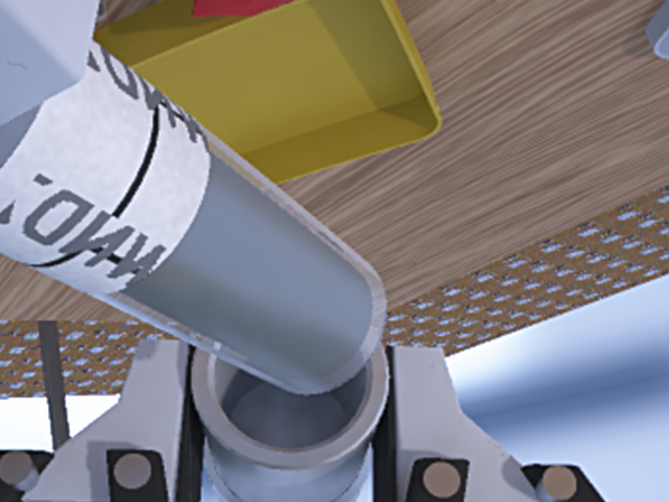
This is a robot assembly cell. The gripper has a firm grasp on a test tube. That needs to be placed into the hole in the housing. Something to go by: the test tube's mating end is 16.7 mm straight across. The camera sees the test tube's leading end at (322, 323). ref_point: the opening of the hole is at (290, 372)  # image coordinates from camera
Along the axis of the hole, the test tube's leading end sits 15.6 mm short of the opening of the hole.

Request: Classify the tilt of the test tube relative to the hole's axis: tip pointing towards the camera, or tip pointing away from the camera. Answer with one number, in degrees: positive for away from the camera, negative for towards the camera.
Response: +4

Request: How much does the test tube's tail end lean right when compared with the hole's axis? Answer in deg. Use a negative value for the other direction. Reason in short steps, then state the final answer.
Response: Tip at (322, 323)
30 mm back along its center line: (138, 205)
If it were straight, that would be at (340, 165)
The difference has a component of 202.8 px left
At about 12.62 px/mm, that's 202.8 / 12.62 = 16.1 mm
Its tail end leans asin(16.1 / 30) = 32° that way, so its tip points right
Final answer: -32

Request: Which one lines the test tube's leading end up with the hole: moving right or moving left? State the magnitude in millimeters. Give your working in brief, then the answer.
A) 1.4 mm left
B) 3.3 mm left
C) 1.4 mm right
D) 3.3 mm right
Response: Tip at (322, 323), hole at (290, 372)
Gap along the axis ≈ 15.6 mm
Pushed straight in, it lands at (316, 373)
Its miss has a component of 26.2 px right
Scale that way ≈ 7.85 px/mm
Offset = 26.2 / 7.85 = 3.3 mm
Final answer: B
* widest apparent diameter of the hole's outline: 154 px
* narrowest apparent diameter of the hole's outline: 143 px
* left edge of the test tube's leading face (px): (265, 331)
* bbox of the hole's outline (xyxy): [213, 303, 366, 446]
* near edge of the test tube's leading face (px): (320, 388)
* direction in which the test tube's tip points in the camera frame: [0.52, 0.20, 0.83]
